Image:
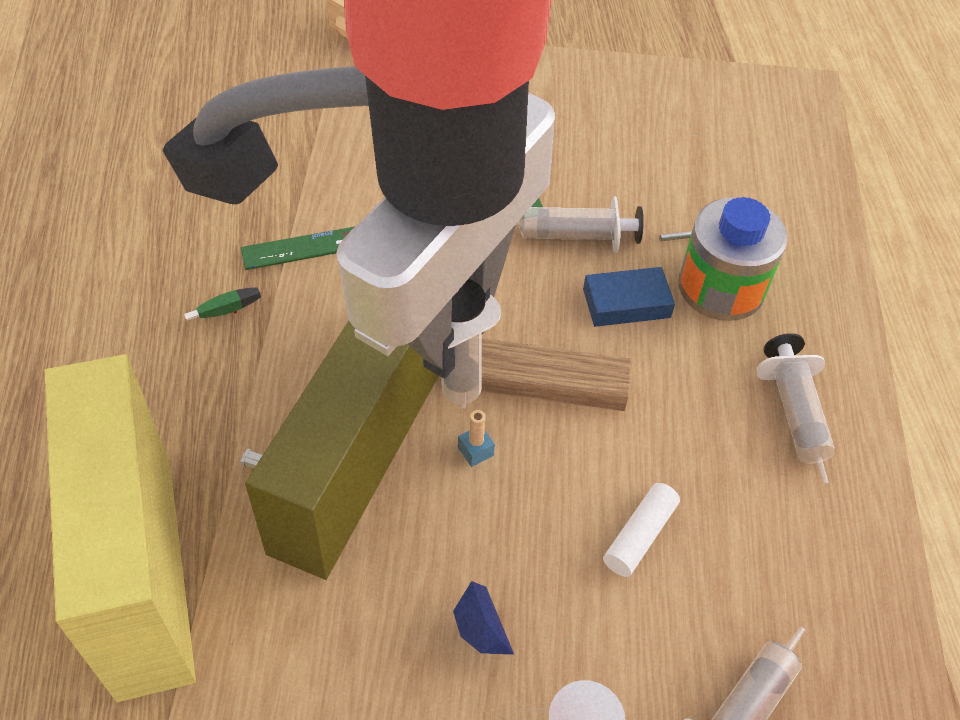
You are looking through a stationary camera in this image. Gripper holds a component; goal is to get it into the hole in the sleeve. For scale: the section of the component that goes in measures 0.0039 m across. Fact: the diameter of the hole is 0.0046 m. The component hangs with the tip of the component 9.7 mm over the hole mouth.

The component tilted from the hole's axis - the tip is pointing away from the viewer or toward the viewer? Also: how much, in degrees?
away, 3 deg

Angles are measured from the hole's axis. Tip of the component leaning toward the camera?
No

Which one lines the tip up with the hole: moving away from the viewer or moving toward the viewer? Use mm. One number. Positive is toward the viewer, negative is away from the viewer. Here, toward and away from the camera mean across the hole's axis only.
-0.7

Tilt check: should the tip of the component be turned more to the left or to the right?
left

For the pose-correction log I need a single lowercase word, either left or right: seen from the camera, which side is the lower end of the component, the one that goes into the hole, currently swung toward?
right

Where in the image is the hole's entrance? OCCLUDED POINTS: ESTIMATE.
(478, 416)

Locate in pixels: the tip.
(462, 406)

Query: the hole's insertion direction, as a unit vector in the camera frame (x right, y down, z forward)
[-0.05, 0.58, 0.81]

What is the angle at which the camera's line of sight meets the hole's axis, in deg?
33 deg

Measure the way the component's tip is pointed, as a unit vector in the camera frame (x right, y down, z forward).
[-0.01, 0.55, 0.84]

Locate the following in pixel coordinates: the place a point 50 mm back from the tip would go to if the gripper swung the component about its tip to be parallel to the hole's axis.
(464, 347)

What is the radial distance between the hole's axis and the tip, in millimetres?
8.4 mm
